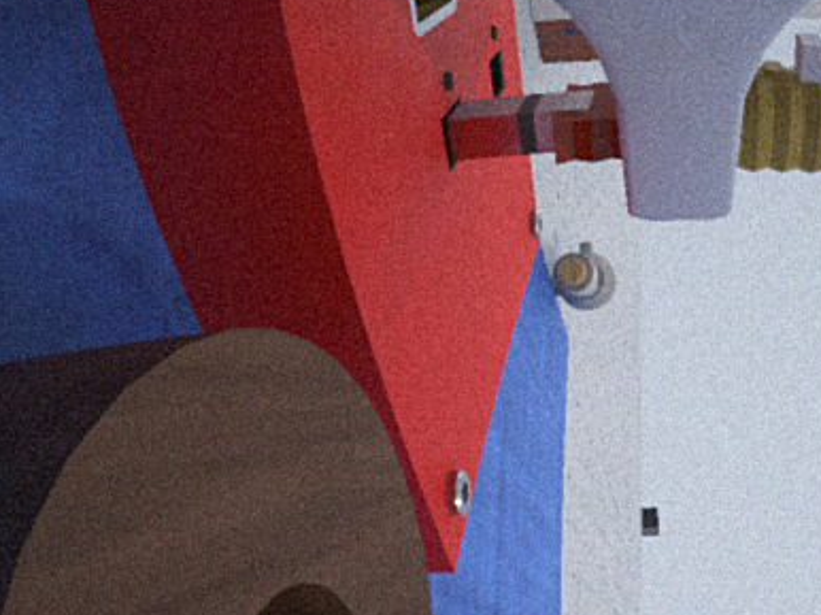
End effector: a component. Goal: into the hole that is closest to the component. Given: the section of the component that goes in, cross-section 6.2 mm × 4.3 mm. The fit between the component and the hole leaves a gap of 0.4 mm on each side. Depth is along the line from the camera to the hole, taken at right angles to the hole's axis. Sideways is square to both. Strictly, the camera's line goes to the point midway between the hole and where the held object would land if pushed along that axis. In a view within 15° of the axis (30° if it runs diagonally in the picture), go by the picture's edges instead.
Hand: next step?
It's lined up and straight, so guide it straight in.
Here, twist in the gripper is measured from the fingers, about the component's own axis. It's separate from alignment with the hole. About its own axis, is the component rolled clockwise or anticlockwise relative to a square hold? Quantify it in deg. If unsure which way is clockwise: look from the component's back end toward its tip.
30° clockwise
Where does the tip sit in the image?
[456, 130]
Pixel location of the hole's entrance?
[454, 133]
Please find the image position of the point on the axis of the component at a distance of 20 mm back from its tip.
[658, 117]
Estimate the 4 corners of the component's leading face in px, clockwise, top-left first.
[460, 101], [466, 138], [451, 161], [444, 120]
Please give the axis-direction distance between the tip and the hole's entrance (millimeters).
0.2
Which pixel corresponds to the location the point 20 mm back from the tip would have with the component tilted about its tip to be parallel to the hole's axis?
[658, 117]
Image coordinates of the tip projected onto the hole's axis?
[456, 133]
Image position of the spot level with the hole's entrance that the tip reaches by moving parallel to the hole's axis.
[454, 130]
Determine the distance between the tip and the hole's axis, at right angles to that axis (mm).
0.4
